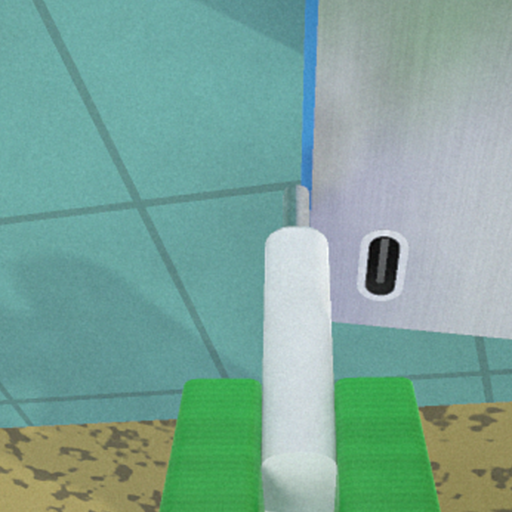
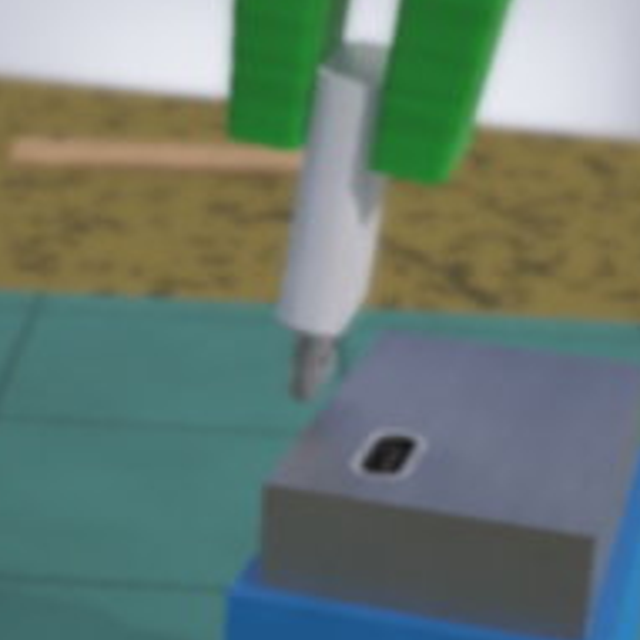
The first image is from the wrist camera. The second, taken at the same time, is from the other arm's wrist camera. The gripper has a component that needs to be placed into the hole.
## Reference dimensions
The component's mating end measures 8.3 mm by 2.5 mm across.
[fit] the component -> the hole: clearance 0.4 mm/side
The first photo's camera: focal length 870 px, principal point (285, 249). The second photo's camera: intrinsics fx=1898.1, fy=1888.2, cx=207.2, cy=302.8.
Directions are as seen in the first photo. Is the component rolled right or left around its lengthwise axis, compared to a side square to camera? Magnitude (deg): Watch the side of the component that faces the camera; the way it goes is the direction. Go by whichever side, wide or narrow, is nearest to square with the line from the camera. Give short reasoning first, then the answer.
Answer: Across its leading end, its midline runs from (283, 212) to (309, 212)
Square to the camera, that would run from (283, 212) to (309, 212)
So it's rolled about 0°
=> 0°

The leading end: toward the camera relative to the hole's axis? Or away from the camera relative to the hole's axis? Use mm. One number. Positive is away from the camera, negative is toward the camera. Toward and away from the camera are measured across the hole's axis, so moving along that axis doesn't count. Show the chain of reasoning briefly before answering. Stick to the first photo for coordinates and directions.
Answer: The first photo: leading end at (296, 212), hole at (382, 266)
The second photo: leading end at (309, 382), hole at (389, 454)
Let g be the gap along the axis, d the offset away from the first photo's camera, and s the offset to the right in the first photo
s ≈ -9.3 mm
In the first photo it looks -4.8 mm out along the axis: 0.71 g + 0.7 d + 0.05 s = -4.8
In the second photo it looks 5.7 mm out along the axis: 0.93 g - 0.36 d - 0.08 s = 5.7
Solving: g = 2.1 mm, d = -8.3 mm
=> -8.3

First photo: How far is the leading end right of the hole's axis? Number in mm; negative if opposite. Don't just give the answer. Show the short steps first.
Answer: Leading end at (296, 212), hole at (382, 266)
Gap along the axis ≈ 2.1 mm
Pushed straight in, it lands at (298, 198)
Its miss has a component of 90.6 px left
Scale that way ≈ 9.75 px/mm
Offset = 90.6 / 9.75 = 9.3 mm
=> -9.3

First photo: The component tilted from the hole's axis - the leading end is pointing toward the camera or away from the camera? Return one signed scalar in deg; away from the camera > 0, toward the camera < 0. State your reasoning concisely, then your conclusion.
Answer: If it were straight, the component would be seen about 43° from end-on
It's seen about 48° from end-on
Its rear end leans 48 - 43 = 5° away from the camera, so its leading end points toward the camera
=> -5

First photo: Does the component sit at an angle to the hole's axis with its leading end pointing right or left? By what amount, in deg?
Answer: Left, 7°

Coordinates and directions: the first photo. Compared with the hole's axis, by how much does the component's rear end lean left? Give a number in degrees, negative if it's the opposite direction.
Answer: -7

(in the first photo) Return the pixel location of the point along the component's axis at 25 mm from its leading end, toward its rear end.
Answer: (298, 444)

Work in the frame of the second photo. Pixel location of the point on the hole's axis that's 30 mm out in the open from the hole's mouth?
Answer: (416, 89)

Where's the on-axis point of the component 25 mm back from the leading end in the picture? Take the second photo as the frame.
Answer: (356, 108)

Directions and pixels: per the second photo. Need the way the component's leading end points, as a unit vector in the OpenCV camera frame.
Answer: [-0.13, 0.90, 0.41]

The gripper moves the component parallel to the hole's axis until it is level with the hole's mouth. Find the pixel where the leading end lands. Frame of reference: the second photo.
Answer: (308, 404)

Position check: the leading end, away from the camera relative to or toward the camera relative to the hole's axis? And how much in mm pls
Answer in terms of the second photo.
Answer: Away, 10.3 mm
